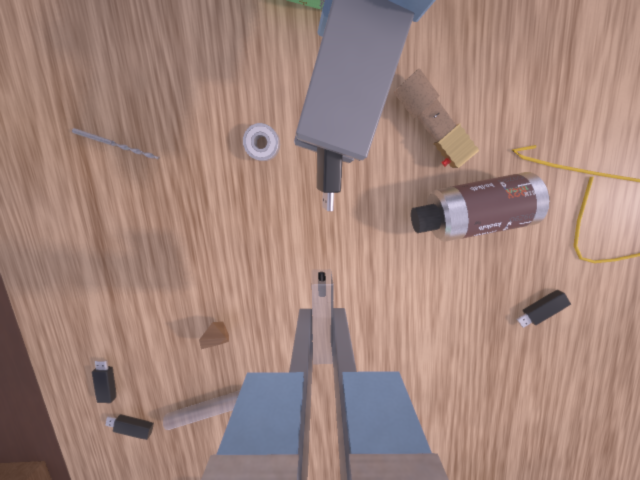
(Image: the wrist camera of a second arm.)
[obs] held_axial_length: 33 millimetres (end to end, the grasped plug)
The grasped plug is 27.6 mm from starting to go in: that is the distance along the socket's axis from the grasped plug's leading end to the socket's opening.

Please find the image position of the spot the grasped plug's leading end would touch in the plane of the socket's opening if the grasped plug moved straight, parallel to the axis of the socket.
[327, 276]
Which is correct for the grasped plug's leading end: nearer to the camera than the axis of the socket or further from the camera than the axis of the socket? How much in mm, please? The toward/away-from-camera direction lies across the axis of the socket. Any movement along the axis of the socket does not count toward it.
0.3 mm further
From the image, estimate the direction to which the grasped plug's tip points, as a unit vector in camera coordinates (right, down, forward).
[-0.02, 0.95, 0.31]
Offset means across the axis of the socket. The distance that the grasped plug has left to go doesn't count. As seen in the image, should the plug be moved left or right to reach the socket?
Left
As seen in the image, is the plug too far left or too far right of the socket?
Too far right
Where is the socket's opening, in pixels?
[321, 276]
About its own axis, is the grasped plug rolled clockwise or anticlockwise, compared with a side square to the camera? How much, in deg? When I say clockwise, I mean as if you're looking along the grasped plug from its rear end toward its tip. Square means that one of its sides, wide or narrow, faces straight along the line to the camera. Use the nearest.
16° anticlockwise
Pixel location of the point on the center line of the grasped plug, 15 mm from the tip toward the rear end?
[329, 168]
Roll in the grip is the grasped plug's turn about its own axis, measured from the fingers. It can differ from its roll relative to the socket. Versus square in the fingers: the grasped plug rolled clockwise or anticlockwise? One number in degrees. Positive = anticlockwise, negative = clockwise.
8
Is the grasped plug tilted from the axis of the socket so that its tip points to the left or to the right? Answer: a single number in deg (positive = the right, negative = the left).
-2
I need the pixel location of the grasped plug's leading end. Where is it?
[327, 209]
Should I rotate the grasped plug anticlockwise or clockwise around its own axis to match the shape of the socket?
Clockwise
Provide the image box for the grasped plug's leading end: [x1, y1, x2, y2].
[322, 207, 333, 211]
